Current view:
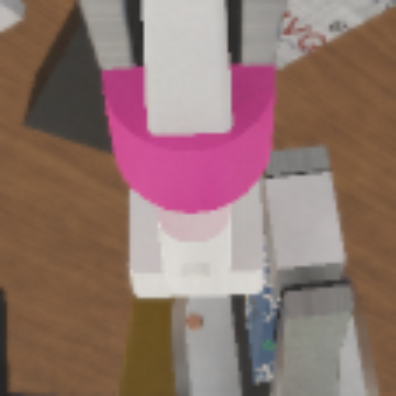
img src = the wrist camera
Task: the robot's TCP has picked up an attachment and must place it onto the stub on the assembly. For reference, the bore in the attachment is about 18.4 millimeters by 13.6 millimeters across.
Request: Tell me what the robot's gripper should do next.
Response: Swing the attachment's tail end 8 degrees closer to the camera, pivoting on its leading end. Turn it 5 degrees counterclockwise, as seen from its tail end. Move the attachment 1.9 cm right and 0.3 cm farther from the camera. Then push it straight on.

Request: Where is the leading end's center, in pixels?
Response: (197, 224)

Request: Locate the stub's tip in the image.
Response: (304, 219)

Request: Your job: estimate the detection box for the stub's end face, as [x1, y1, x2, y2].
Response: [264, 171, 345, 269]

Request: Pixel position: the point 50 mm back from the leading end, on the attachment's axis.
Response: (188, 64)

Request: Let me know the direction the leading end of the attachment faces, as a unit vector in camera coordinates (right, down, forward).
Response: [0.00, 0.57, 0.82]

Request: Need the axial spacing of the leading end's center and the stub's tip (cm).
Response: 0.2 cm

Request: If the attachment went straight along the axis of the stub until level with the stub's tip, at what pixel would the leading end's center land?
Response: (197, 228)
